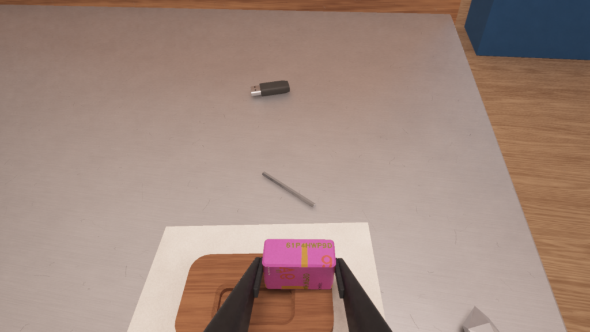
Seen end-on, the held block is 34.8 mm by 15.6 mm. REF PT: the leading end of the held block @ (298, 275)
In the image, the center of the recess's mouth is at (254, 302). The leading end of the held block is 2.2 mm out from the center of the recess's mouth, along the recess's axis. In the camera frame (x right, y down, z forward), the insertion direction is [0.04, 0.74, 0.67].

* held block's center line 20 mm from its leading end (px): (299, 254)
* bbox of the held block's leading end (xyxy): [266, 264, 331, 288]
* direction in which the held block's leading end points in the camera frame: [0.00, 0.74, 0.67]
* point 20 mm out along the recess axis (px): (248, 282)
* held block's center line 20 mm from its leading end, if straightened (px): (297, 254)
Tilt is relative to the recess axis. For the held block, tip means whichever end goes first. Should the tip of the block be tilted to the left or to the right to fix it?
The tip should be tilted to the right.
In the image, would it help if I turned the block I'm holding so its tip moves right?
Yes
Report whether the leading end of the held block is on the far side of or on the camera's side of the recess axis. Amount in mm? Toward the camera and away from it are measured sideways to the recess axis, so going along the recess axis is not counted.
far side, 7.9 mm
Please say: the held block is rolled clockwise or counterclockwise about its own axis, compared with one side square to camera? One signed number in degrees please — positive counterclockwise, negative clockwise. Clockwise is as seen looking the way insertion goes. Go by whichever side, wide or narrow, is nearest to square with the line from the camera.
0.0
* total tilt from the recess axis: 2.7°
